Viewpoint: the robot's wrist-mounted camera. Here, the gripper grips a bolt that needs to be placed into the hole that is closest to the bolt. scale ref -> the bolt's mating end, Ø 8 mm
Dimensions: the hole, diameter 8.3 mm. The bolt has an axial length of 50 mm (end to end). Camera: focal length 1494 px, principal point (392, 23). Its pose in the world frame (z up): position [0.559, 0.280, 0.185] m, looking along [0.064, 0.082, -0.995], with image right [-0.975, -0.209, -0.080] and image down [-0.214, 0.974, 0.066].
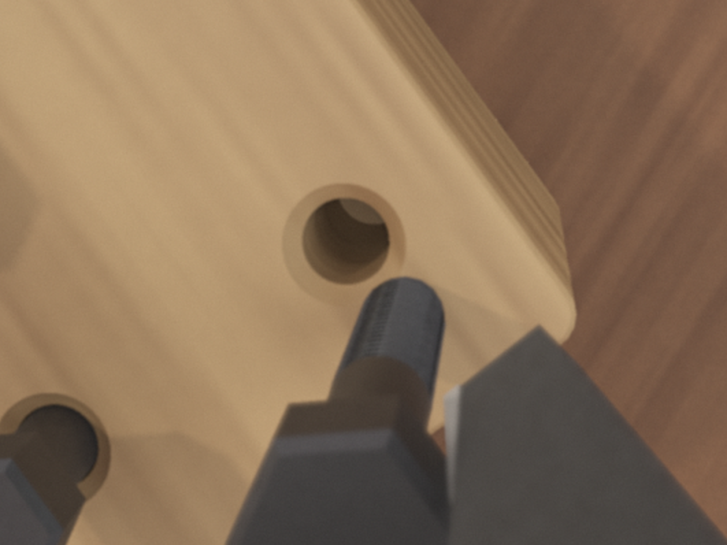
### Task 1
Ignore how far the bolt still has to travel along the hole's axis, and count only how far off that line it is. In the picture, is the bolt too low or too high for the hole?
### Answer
It's too low in the picture.

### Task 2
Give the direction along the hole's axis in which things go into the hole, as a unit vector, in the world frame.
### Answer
[0.00, 0.00, -1.00]

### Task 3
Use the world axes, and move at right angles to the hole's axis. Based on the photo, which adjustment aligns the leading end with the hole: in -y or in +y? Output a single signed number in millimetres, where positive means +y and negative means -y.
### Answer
-5.3

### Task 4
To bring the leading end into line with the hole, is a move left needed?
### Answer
Yes

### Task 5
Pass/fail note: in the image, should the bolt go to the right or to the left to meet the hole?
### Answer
To the left

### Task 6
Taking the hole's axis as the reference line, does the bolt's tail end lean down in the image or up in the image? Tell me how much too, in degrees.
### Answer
0 degrees

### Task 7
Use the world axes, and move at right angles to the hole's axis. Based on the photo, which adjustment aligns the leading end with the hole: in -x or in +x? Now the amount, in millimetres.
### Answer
+x, 6.8 mm
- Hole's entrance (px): (343, 245)
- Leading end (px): (403, 317)
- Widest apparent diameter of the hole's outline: 90 px
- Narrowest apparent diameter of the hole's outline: 87 px
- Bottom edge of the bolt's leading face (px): (403, 358)
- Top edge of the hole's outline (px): (343, 200)
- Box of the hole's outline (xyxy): [299, 200, 388, 289]
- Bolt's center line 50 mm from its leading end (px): (342, 539)
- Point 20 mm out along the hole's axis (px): (315, 299)
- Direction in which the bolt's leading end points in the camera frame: [0.08, -0.07, 0.99]

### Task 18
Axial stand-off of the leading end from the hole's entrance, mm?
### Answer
Unclear from nearly end-on: probably 0 to 12 mm. A look from the side would settle it.
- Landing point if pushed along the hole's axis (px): (403, 316)
